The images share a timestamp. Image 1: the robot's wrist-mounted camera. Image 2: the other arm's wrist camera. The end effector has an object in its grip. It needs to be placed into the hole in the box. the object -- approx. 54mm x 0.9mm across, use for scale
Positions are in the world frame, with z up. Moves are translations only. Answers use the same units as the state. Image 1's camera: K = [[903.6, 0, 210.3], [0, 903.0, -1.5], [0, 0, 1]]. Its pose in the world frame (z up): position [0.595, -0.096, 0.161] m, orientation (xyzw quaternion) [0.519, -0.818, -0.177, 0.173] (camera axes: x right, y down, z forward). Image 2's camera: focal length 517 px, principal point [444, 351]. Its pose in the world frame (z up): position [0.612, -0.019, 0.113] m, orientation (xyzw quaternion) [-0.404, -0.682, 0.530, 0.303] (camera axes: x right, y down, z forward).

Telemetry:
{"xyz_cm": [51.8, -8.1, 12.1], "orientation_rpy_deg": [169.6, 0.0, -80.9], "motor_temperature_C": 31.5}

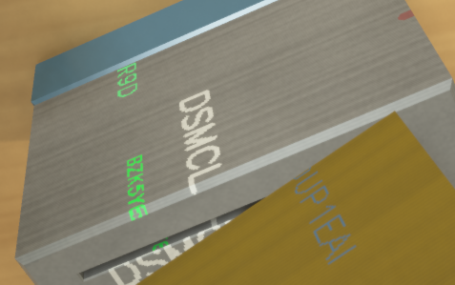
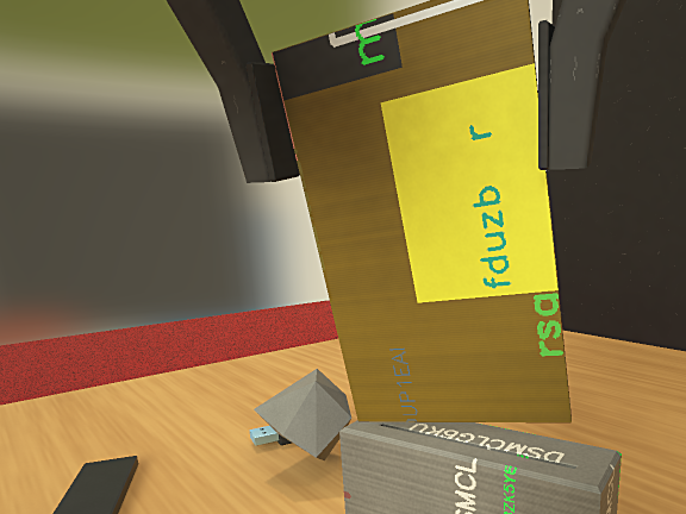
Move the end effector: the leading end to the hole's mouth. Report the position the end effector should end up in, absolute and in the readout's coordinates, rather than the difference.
[51.2, -8.1, 11.3]
